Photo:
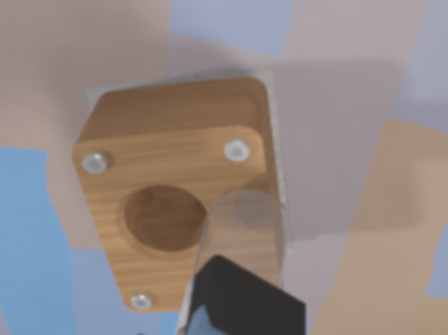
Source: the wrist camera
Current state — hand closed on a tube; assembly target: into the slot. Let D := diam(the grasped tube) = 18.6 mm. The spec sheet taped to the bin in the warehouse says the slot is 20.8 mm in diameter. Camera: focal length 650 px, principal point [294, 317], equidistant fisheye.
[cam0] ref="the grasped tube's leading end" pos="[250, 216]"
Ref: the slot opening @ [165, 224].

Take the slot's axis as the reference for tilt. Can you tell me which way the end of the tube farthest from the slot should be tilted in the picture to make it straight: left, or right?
Right

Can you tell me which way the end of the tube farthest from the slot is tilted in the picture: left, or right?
Left
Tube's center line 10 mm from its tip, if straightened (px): [247, 246]

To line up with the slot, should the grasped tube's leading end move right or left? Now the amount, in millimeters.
19.1 mm left
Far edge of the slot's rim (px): [161, 255]
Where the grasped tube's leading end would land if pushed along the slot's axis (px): [251, 205]
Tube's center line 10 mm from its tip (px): [243, 249]
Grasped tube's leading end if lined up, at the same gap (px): [162, 235]
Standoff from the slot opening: 3.9 mm

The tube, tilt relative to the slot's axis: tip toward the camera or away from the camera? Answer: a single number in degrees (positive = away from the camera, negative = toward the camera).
-6.7

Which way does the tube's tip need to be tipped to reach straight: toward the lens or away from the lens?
Away from the lens, by 6.7°.
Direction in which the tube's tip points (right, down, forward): [0.11, -0.80, 0.59]

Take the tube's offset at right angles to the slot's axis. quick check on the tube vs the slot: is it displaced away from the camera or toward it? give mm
toward the camera, 10.0 mm
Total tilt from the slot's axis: 7.9°
